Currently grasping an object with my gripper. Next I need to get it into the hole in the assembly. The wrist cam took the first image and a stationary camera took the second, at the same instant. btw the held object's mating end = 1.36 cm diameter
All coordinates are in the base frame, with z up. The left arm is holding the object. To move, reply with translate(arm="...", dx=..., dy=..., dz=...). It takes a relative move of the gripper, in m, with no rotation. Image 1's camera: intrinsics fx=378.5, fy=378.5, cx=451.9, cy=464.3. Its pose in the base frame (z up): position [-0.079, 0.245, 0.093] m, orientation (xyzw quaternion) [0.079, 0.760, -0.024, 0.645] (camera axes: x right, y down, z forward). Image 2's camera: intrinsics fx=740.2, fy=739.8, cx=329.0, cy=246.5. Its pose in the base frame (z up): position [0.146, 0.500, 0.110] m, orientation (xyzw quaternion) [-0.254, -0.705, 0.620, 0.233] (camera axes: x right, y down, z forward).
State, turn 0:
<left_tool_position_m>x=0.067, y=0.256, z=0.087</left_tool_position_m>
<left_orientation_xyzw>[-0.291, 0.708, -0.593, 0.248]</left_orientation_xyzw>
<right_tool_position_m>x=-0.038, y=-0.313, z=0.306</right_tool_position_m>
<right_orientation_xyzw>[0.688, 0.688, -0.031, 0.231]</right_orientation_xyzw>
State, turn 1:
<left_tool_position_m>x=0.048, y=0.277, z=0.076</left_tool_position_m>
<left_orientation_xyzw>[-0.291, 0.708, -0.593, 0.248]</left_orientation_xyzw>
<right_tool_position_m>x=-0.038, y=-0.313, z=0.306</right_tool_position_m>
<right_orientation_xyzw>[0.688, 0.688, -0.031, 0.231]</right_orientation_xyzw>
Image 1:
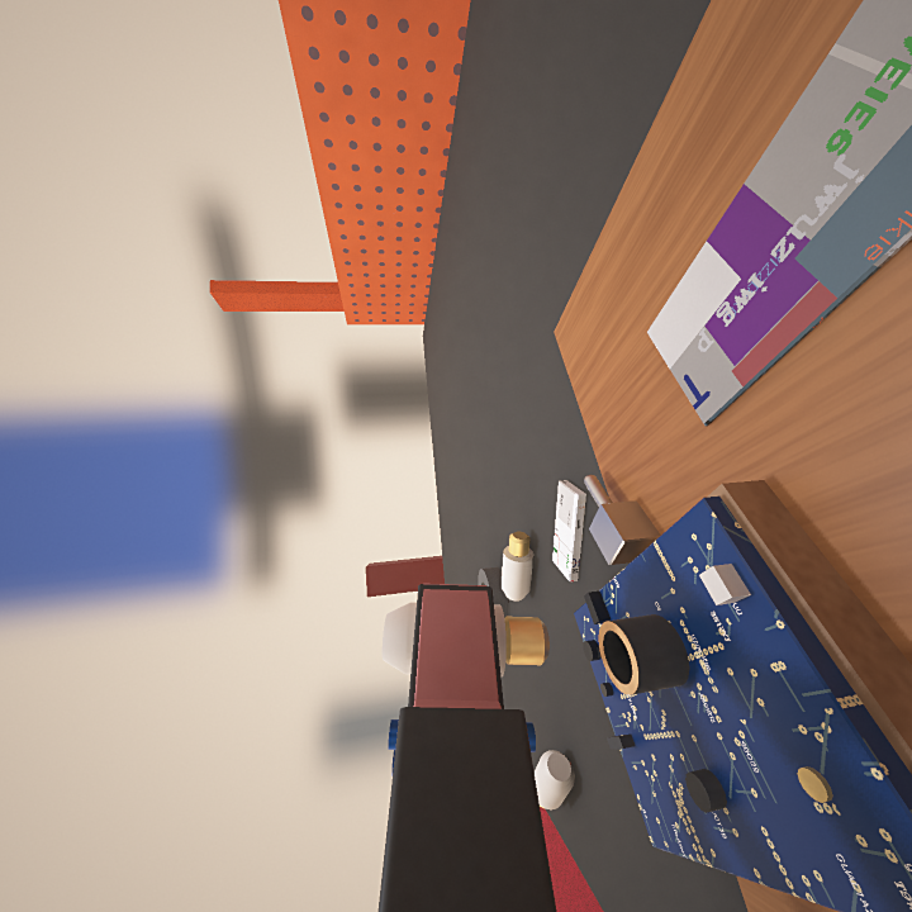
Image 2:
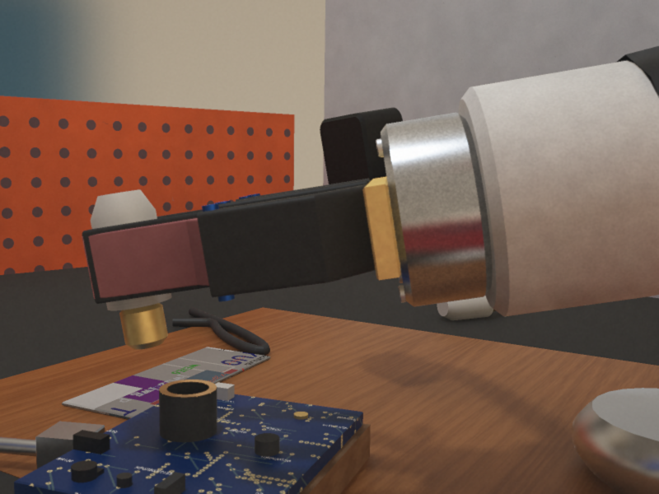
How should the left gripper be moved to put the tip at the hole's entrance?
translate(arm="left", dx=-0.013, dy=0.003, dz=-0.016)

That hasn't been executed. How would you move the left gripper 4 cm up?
translate(arm="left", dx=0.000, dy=0.000, dz=0.040)
